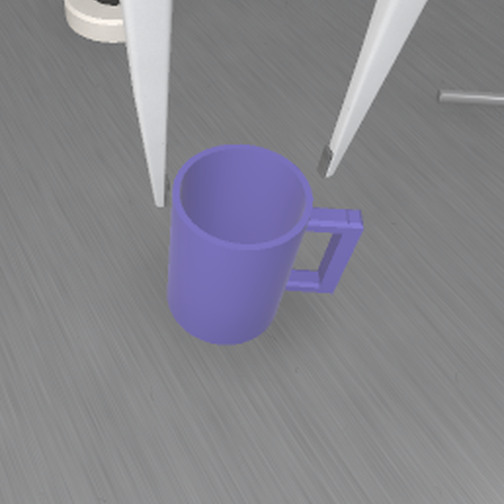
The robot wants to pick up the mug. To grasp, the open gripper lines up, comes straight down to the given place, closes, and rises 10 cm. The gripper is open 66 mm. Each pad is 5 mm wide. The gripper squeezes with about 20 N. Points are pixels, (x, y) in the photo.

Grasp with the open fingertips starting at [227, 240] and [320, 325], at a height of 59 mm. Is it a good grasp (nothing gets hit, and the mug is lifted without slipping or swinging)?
Yes
